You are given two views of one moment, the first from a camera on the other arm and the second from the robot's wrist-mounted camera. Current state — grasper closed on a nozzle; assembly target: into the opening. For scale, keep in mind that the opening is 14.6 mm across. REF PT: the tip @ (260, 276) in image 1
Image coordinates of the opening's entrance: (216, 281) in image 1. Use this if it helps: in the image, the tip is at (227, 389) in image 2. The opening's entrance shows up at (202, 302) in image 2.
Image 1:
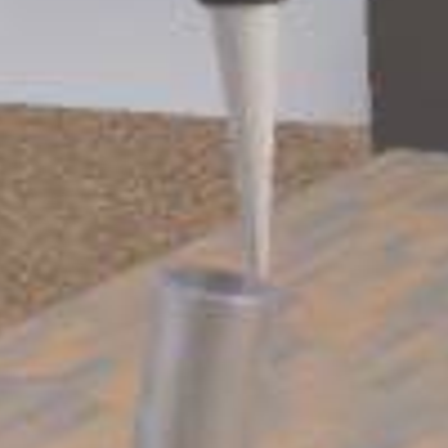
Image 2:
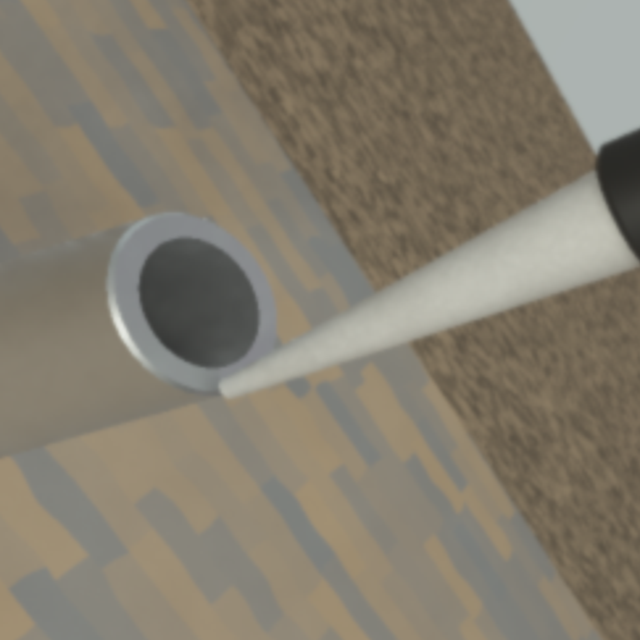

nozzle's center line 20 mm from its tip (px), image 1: (253, 160)
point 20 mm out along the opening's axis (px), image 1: (234, 164)
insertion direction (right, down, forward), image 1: [-0.16, 0.95, 0.28]
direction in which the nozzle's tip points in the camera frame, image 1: [0.05, 0.96, 0.28]
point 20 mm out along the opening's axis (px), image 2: (369, 253)
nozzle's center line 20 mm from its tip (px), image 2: (401, 313)
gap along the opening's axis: 0.4 mm
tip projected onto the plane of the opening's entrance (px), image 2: (224, 389)
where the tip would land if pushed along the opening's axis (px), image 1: (259, 278)
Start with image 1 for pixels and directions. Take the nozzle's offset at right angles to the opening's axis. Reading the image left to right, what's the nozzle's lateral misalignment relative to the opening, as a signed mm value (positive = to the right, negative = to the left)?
+7.1 mm
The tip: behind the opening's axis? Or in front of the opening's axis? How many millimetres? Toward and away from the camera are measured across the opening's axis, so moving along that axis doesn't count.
6.6 mm behind
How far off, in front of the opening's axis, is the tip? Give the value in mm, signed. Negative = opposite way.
-6.6
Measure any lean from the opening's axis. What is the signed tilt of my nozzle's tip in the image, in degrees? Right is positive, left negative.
12°
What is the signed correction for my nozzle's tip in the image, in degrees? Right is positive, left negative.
-12°
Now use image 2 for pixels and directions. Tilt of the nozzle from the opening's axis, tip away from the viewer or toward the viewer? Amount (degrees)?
9 deg toward
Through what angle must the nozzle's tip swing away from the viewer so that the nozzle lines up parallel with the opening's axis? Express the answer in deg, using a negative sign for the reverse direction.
9
